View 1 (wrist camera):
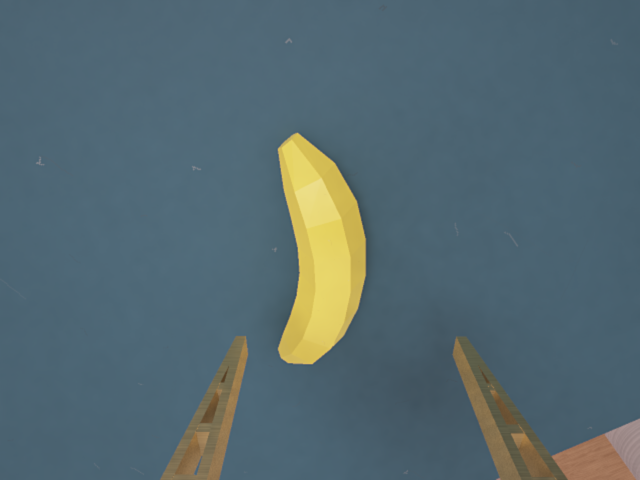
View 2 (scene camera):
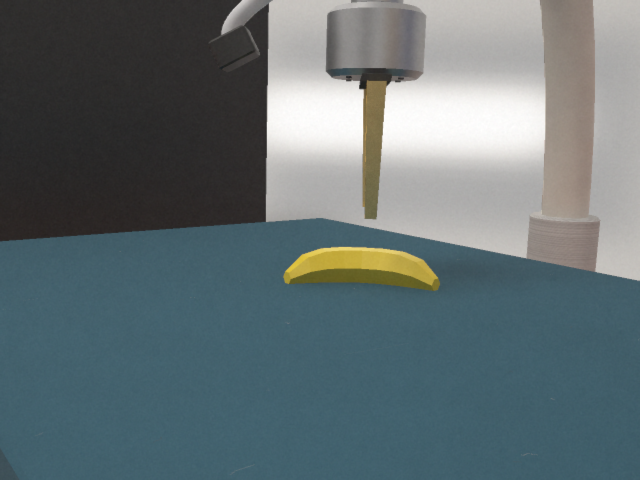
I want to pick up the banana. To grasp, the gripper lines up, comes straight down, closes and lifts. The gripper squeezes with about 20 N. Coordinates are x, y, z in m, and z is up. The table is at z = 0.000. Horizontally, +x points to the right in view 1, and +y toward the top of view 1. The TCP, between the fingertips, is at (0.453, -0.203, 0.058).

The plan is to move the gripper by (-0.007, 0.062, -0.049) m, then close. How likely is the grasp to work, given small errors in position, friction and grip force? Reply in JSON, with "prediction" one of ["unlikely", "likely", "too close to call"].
{"prediction": "too close to call"}
